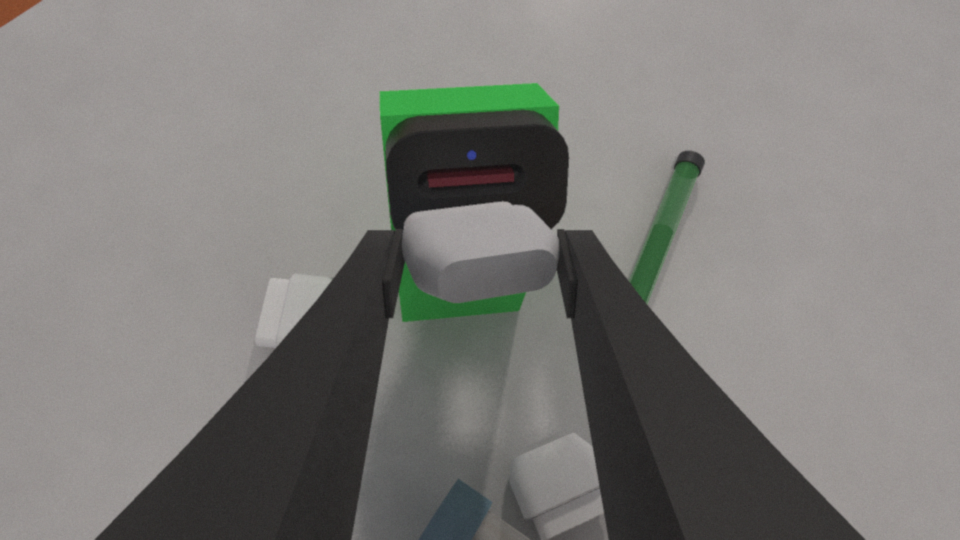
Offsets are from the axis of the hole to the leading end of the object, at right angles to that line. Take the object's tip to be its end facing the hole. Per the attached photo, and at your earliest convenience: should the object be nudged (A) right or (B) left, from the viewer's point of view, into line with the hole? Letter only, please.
A

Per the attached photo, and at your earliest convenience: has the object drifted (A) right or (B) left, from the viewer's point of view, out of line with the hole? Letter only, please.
B

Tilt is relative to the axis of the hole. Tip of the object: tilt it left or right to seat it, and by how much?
Right by 9°

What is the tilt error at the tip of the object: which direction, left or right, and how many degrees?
Left, 9°

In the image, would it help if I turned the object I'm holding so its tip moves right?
Yes

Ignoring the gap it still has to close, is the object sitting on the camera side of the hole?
No

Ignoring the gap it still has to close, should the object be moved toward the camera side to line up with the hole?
Yes
